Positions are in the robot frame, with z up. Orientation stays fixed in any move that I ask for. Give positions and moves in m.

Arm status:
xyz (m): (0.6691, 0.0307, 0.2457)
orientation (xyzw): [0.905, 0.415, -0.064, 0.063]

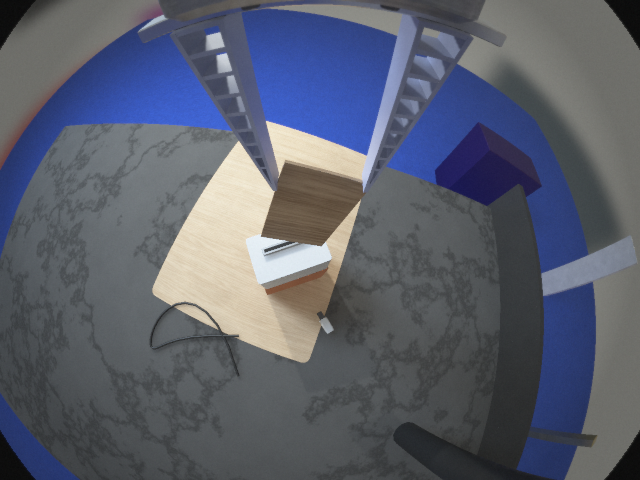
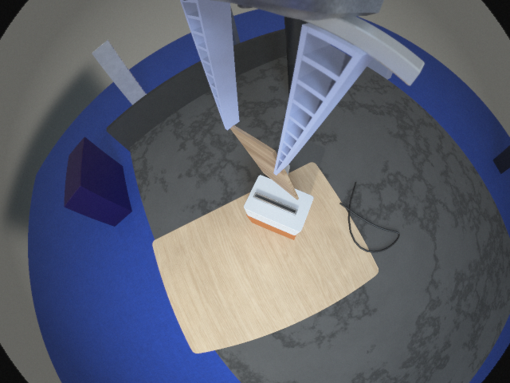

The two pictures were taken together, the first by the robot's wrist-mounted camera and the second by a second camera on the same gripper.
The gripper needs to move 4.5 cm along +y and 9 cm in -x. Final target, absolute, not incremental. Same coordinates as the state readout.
(0.5791, 0.0757, 0.2457)
